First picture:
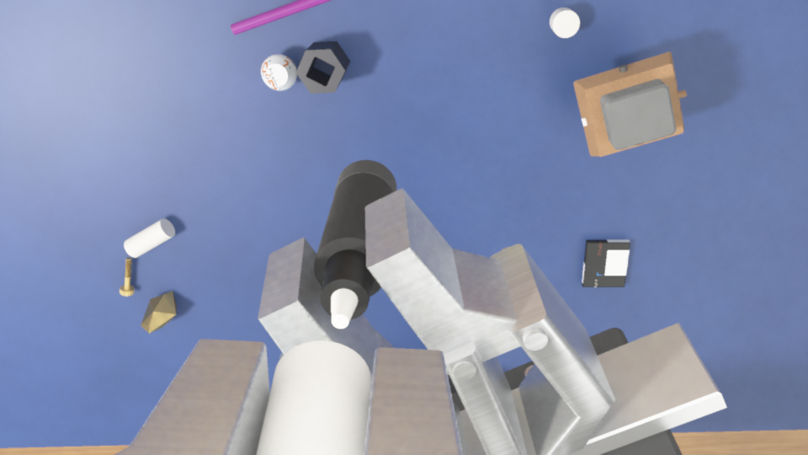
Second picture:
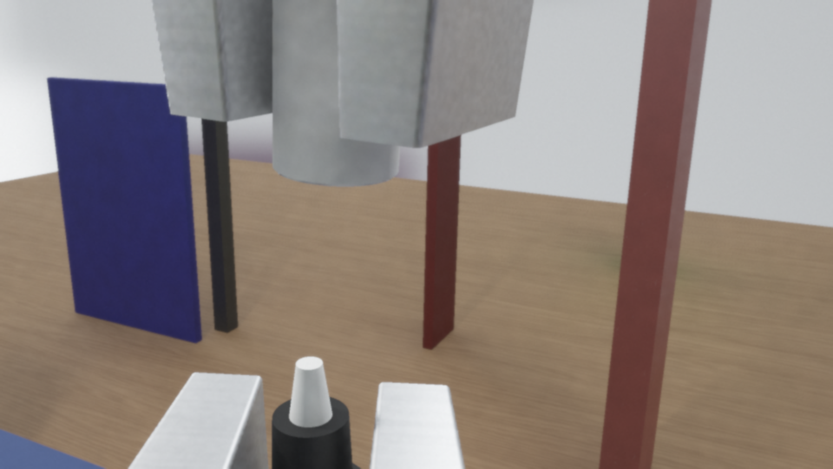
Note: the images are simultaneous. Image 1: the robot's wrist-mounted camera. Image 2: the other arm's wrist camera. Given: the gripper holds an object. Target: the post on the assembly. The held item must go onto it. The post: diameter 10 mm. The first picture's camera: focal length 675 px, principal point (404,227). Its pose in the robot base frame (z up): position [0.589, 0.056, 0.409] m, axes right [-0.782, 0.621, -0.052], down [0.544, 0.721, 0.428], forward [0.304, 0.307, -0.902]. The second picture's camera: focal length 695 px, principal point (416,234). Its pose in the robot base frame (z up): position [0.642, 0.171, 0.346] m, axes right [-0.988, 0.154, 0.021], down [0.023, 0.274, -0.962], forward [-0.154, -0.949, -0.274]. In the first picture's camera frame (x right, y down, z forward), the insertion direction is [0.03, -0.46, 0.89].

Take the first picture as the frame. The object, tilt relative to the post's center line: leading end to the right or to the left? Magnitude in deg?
left, 3°
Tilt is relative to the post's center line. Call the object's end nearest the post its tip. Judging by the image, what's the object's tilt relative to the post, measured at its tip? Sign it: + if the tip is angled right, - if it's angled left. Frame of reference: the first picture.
-3°
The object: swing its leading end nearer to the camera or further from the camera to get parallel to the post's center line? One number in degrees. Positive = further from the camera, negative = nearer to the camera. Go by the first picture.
-1
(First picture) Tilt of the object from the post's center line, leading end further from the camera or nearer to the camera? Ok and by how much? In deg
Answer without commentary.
further, 1°
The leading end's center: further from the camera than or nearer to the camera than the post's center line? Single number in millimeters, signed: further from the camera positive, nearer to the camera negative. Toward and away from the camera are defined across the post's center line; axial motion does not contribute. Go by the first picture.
-5.3
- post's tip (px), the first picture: (340,321)
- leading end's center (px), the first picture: (323,378)
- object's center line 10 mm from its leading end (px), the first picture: (316,428)
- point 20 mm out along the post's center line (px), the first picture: (324,399)
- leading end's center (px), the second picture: (336,169)
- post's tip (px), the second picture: (309,363)
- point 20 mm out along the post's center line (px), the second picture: (304,194)
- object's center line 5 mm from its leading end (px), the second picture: (337,125)
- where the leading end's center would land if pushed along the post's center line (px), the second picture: (338,345)
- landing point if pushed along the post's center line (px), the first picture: (340,296)
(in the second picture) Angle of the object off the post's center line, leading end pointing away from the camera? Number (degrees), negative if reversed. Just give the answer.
2
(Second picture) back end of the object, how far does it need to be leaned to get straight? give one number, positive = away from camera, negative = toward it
+2°
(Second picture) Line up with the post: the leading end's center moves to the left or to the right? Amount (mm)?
left, 3.5 mm
